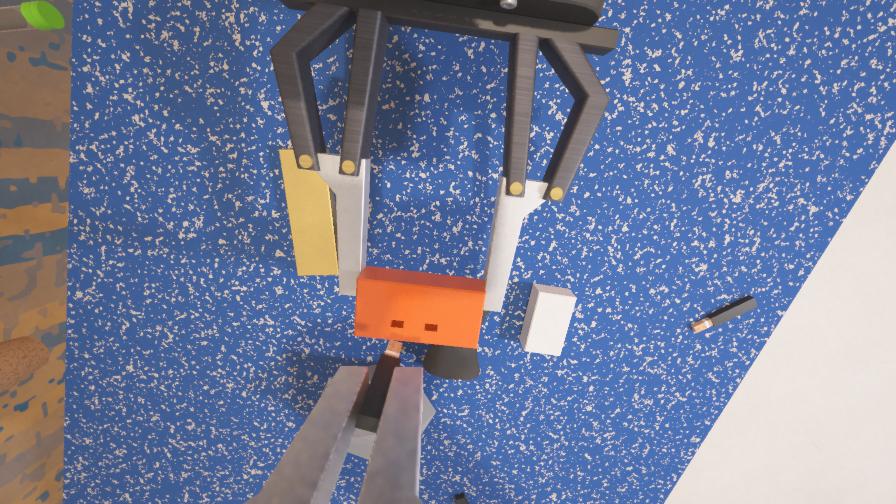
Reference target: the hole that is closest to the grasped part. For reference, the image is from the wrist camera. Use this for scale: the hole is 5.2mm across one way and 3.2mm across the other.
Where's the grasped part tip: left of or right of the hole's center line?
right
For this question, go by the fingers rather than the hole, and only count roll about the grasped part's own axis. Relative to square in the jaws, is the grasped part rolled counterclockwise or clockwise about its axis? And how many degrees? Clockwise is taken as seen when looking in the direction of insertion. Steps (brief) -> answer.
Across its tip, its midline runs from [388, 342] to [401, 346]
Square in the fingers, that would run from [388, 344] to [401, 344]
So it's rolled about 17° clockwise
=> clockwise, 17°
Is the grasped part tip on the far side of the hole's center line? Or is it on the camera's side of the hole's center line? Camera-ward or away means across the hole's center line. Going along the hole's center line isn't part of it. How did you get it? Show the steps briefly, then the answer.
Tip at [395, 344], hole at [397, 324]
Gap along the axis ≈ 10.7 mm
Pushed straight in, it lands at [399, 330]
Its miss has a component of 5.5 px away from the camera
Scale that way ≈ 2.25 px/mm
Offset = 5.5 / 2.25 = 2.4 mm
=> far side
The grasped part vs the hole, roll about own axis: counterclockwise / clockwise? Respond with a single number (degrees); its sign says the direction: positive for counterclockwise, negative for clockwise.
-11
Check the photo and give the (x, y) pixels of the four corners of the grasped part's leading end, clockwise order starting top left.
[389, 339], [402, 342], [400, 349], [387, 345]
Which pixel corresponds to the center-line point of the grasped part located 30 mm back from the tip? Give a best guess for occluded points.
[377, 399]
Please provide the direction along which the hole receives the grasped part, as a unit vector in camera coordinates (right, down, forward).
[-0.02, -0.28, 0.96]
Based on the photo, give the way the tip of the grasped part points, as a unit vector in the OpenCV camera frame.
[-0.01, -0.28, 0.96]
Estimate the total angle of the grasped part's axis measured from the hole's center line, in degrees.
1°
